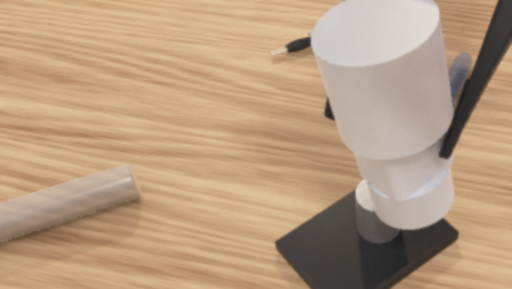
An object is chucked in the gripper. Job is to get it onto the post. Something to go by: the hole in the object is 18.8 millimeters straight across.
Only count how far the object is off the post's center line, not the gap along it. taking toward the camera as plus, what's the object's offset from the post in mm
+4.5 mm
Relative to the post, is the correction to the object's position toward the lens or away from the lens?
Away from the lens
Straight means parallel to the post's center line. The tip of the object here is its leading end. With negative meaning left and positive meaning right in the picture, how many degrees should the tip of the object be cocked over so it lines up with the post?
-11.3°
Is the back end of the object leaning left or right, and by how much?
Left, 11.3°
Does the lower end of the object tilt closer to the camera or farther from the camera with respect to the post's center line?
closer
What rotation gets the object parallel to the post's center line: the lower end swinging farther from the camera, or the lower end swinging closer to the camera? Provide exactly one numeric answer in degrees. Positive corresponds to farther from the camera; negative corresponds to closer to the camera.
4.2
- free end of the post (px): [378, 193]
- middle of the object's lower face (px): [413, 198]
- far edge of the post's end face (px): [379, 175]
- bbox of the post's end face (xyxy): [355, 175, 402, 211]
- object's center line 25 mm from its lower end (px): [402, 148]
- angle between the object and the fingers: 53.8°
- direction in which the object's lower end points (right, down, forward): [0.25, 0.64, 0.73]
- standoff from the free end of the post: 3.1 mm
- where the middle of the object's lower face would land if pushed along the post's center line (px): [413, 203]
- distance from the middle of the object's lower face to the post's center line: 13.5 mm
